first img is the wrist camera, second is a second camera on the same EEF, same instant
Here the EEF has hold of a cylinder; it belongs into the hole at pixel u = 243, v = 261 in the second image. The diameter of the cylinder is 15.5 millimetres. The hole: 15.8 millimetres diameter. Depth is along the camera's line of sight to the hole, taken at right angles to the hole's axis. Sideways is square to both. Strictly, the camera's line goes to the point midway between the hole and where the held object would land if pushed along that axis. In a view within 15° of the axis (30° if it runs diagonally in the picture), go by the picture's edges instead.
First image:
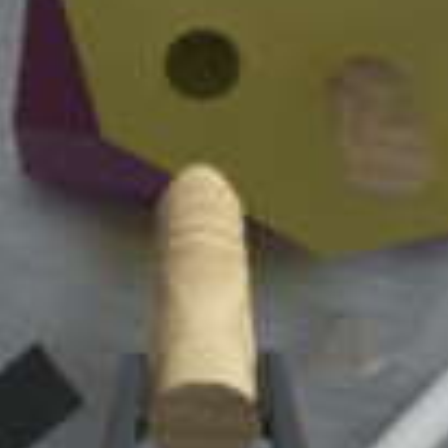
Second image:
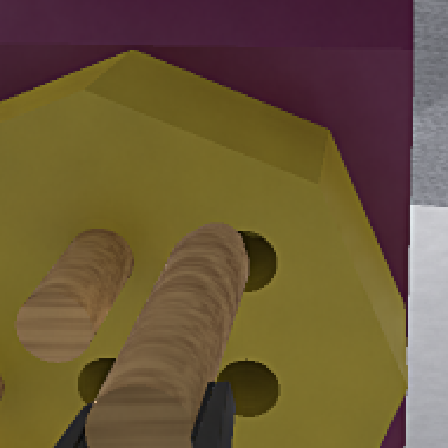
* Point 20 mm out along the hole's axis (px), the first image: [204, 107]
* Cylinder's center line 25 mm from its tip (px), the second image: [194, 302]

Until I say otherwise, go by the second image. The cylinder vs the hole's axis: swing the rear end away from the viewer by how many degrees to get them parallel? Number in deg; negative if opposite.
0
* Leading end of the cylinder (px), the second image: [217, 246]
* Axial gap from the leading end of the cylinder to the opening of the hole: 25.6 mm

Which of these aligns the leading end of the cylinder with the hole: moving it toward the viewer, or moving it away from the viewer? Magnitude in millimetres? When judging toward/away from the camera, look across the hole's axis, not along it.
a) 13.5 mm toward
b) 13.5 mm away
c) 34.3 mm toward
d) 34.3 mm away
b
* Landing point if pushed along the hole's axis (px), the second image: [235, 202]
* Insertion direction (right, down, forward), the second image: [0.01, -0.27, 0.96]

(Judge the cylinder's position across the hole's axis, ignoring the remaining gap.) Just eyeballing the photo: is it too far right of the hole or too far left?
It's too far left.

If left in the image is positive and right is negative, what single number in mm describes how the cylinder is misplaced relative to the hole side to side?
+6.5 mm
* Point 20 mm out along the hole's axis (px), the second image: [230, 300]
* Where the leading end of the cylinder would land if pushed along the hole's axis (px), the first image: [197, 131]
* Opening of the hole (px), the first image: [202, 65]
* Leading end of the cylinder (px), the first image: [198, 190]

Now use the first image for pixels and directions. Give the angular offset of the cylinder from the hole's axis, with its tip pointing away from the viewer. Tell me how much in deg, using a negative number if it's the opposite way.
0
